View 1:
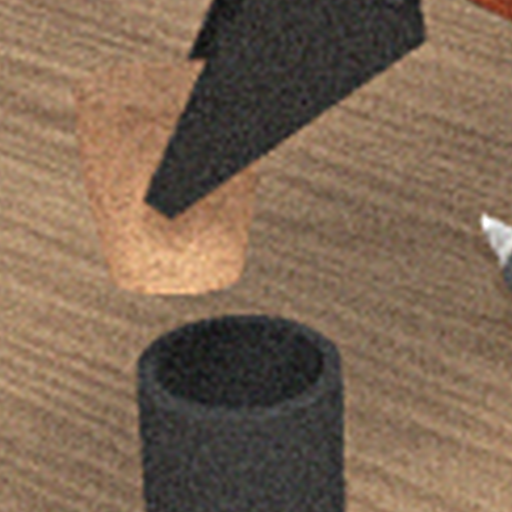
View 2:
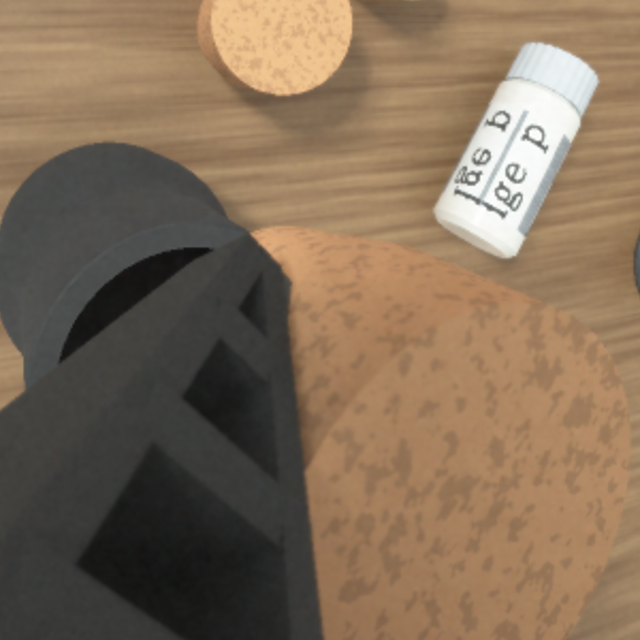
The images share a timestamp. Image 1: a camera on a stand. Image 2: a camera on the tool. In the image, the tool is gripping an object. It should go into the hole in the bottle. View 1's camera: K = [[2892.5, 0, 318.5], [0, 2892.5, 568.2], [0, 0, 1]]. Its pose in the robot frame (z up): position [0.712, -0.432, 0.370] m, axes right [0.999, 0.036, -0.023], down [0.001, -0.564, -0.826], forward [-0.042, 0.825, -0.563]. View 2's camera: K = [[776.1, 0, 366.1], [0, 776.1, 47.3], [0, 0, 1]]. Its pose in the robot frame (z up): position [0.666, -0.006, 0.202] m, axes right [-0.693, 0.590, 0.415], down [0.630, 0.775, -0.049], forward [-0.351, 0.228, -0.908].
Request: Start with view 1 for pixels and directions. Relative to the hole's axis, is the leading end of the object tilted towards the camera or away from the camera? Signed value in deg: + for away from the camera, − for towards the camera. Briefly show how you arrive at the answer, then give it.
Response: Leading end at (176, 273)
30 mm back along its center line: (168, 112)
If it were straight, that would be at (167, 123)
The difference has a component of 13.7 px away from the camera
At about 2.45 px/mm, that's 13.7 / 2.45 = 5.6 mm
Its back end leans asin(5.6 / 30) = 11° that way, so its leading end points towards the camera
Answer: -11
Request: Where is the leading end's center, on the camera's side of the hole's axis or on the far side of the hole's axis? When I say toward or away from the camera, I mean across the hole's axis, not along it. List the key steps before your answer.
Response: View 1: leading end at (176, 273), hole at (238, 364)
View 2: leading end at (270, 333), hole at (184, 369)
Let g be the gap along the axis, d the offset away from view 1's camera, and s the offset to the right in view 1
s ≈ -10.7 mm
In view 1 it looks 16.9 mm out along the axis: 0.86 g + 0.5 d + 0.01 s = 16.9
In view 2 it looks 2.4 mm out along the axis: 0.38 g + 0.89 d + 0.25 s = 2.4
Solving: g = 21.9 mm, d = -3.6 mm
Answer: Camera's side
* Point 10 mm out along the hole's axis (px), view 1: (236, 317)
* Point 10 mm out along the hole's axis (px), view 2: (201, 396)
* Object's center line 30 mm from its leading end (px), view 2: (431, 487)
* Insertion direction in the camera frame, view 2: [-0.42, 0.05, 0.91]
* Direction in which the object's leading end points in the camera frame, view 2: [-0.53, -0.09, 0.85]
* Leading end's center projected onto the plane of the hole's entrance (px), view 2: (222, 288)
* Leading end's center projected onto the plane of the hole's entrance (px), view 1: (182, 376)
